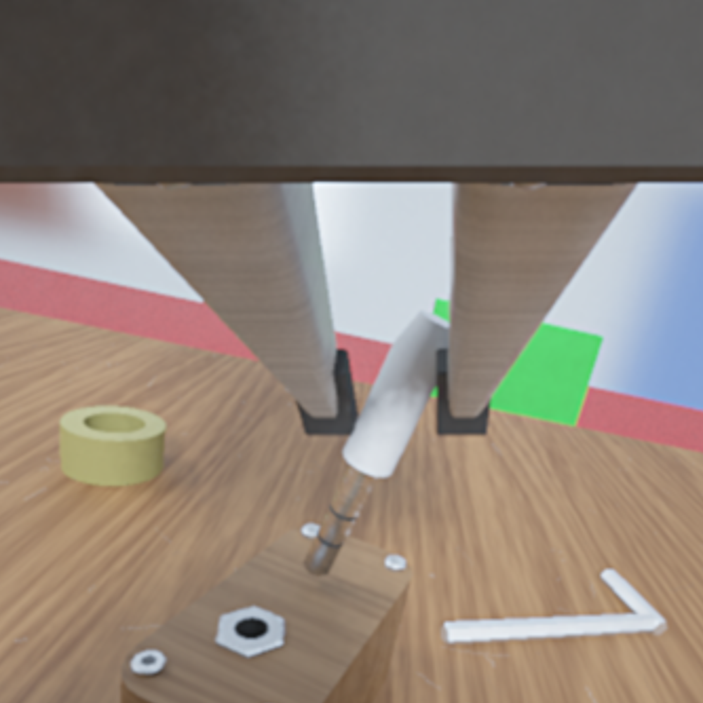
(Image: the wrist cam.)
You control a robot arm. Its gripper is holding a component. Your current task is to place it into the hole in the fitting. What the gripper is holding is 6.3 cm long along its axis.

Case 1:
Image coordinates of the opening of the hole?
x=251, y=628
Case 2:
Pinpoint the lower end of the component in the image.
x=315, y=569
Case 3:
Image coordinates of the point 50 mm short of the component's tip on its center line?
x=408, y=378
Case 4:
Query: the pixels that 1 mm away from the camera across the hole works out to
3.5
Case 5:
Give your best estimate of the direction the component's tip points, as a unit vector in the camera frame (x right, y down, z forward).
[-0.44, 0.83, 0.35]
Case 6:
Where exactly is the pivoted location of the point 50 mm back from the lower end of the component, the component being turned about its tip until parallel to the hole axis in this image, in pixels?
x=352, y=356
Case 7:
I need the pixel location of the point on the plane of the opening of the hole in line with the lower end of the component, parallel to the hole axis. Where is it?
x=313, y=577
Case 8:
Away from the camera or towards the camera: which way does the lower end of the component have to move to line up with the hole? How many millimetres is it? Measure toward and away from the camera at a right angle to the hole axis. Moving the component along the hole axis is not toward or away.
towards, 19 mm
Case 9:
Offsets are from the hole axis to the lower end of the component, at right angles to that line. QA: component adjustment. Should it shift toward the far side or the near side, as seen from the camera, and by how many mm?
Near side, 19 mm
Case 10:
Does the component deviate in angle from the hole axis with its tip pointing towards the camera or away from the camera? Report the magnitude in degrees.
away, 4°
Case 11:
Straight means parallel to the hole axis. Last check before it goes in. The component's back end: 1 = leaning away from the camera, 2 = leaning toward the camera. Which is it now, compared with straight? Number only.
2
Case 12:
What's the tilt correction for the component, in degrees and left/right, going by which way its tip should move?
13° right
